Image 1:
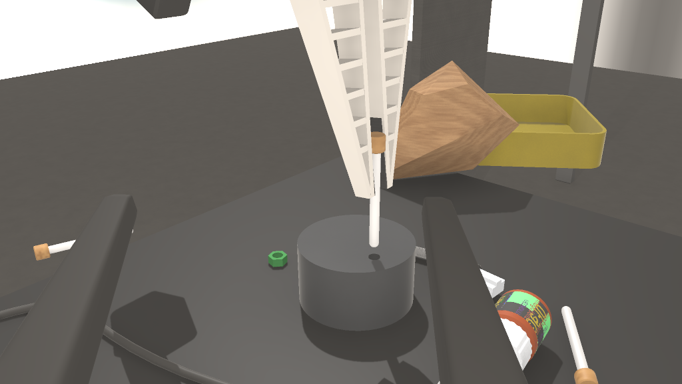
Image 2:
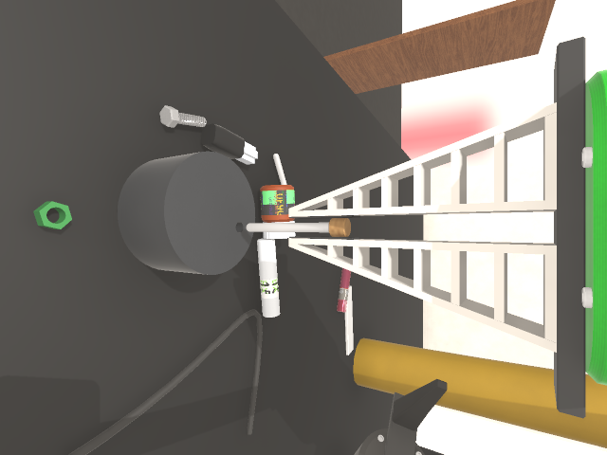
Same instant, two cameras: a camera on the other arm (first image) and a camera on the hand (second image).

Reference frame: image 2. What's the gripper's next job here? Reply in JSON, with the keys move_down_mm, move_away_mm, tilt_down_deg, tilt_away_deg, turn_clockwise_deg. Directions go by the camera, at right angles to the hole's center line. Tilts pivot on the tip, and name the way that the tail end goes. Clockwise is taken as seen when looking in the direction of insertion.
{"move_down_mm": 0.0, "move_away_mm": 0.3, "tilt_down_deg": 0, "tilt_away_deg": 0, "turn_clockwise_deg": 0}
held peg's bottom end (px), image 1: (373, 246)
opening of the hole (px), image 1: (374, 256)
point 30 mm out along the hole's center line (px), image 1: (375, 201)
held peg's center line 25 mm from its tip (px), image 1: (374, 199)
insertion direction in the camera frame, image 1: [0.01, 0.91, 0.41]
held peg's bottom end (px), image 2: (247, 227)
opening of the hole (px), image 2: (239, 227)
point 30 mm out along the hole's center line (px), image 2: (286, 227)
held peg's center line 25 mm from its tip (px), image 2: (286, 227)
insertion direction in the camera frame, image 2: [-0.87, 0.00, 0.49]
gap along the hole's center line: 6 mm
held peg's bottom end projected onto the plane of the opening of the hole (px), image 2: (239, 227)
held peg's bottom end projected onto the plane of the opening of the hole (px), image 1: (373, 256)
